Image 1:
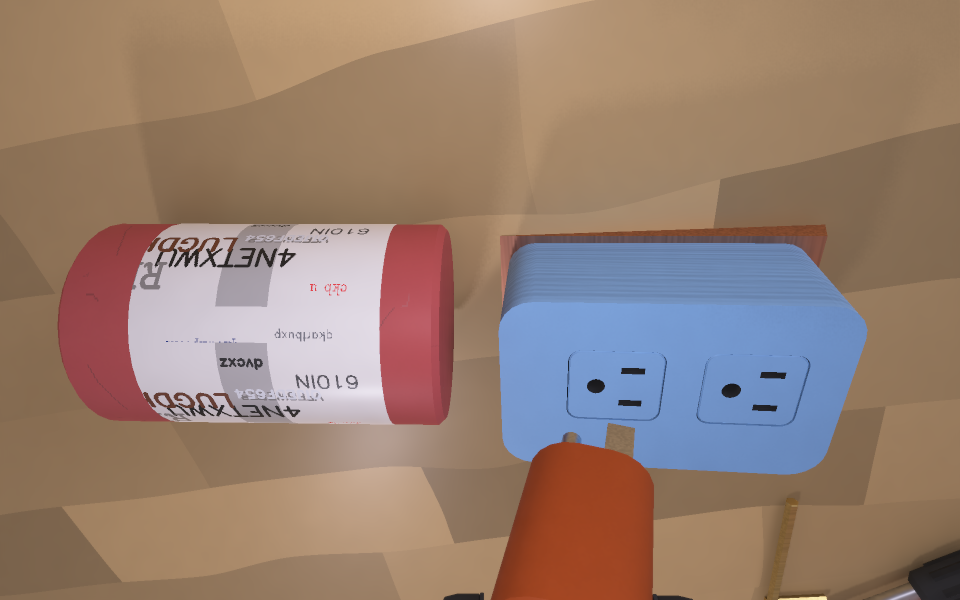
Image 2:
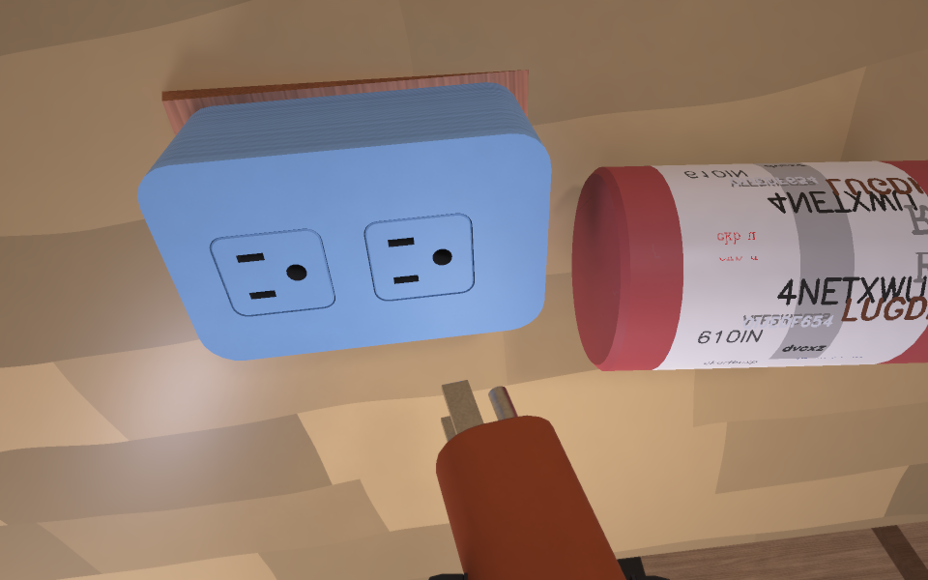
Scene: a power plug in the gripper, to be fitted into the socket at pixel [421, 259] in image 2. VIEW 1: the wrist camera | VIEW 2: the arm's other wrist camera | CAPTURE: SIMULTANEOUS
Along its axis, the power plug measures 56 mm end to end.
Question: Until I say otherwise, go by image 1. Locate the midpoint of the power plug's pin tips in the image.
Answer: (596, 443)

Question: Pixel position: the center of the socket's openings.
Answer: (614, 386)

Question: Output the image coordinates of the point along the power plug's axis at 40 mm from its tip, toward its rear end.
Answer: (575, 578)

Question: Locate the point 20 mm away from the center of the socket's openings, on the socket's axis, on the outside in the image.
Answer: (621, 430)

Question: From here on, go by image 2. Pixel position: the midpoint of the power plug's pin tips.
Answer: (473, 395)

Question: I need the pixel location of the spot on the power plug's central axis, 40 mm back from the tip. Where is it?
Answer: (534, 558)

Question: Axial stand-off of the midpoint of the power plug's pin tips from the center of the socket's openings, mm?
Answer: 40.5 mm

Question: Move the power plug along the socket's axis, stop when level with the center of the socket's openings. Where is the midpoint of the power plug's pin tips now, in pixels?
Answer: (456, 295)

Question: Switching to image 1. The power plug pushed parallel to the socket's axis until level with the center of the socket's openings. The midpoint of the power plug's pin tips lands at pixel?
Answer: (587, 349)

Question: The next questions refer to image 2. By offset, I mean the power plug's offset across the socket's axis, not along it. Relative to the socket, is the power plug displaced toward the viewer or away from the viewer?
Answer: Away from the viewer

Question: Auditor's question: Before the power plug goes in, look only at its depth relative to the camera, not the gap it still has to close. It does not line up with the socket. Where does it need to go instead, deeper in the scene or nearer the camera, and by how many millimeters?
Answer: Nearer the camera, 14.4 mm

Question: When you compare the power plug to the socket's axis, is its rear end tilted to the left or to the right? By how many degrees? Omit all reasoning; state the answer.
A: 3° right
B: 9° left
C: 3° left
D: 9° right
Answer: D

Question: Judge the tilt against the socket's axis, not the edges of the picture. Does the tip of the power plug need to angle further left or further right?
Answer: Further right

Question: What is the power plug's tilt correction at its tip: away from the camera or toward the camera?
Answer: The tip needs 6° away from the camera.

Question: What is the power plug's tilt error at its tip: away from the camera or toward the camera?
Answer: The tip is off by 6° toward the camera.

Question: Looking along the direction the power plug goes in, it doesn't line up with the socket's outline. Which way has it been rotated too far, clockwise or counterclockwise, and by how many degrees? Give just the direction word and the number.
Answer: clockwise 4

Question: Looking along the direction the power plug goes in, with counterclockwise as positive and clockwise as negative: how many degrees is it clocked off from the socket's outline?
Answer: -4°

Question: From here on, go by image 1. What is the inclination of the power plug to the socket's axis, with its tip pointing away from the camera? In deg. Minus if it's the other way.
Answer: 7

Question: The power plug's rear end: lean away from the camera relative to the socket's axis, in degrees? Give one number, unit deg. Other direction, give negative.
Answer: -7
